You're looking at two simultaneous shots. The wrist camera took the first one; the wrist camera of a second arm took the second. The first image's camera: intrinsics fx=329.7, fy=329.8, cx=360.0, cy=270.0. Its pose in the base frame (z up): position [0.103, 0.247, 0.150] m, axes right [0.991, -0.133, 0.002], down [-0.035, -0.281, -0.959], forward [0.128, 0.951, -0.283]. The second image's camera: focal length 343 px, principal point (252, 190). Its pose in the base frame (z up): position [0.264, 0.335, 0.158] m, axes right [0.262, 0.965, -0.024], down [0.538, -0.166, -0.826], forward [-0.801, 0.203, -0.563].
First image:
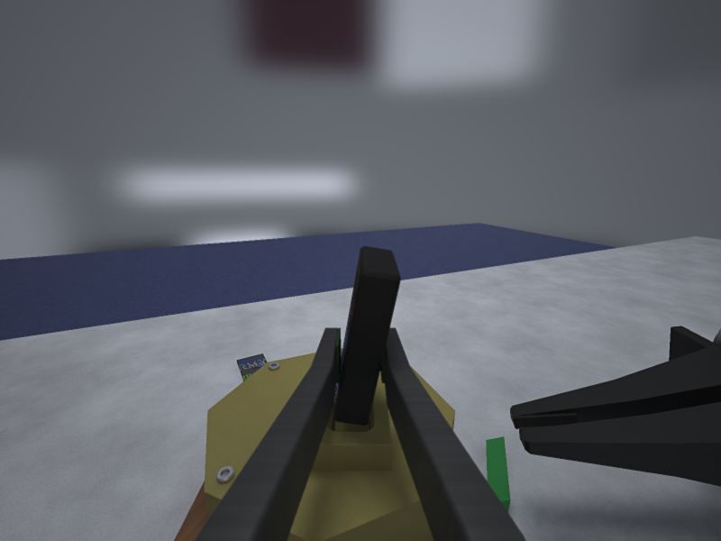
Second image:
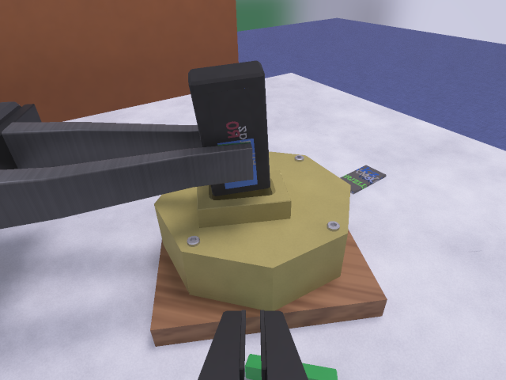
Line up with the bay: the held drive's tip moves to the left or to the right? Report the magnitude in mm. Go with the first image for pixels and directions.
0.1 mm right
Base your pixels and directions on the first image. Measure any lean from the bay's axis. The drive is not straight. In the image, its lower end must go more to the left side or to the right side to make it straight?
right
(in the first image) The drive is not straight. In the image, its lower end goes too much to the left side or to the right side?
left
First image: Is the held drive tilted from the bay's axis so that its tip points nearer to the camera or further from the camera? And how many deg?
4 degrees further
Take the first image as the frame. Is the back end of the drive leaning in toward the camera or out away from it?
toward
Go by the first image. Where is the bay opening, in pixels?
(351, 401)
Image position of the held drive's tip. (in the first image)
(351, 397)
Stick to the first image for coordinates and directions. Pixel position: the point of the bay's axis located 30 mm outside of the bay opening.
(351, 338)
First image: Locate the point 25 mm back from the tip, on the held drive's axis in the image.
(361, 348)
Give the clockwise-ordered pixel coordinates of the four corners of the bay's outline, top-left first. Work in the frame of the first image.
(336, 379), (368, 379), (370, 428), (331, 428)
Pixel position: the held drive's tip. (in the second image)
(240, 184)
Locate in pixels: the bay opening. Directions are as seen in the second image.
(241, 188)
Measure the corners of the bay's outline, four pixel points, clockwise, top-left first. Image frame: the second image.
(211, 183), (268, 177), (273, 193), (212, 199)
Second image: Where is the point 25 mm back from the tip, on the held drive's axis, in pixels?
(235, 146)
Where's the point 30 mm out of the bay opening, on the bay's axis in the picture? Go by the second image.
(238, 136)
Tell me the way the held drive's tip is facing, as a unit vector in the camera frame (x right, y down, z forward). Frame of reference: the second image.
[0.07, 0.72, 0.70]
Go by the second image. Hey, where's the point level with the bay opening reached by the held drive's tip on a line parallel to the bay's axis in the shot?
(240, 188)
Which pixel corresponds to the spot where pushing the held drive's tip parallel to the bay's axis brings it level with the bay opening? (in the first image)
(351, 401)
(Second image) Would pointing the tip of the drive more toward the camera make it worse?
No
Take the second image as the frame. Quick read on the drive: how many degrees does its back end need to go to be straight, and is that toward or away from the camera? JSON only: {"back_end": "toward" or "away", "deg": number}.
{"back_end": "away", "deg": 10}
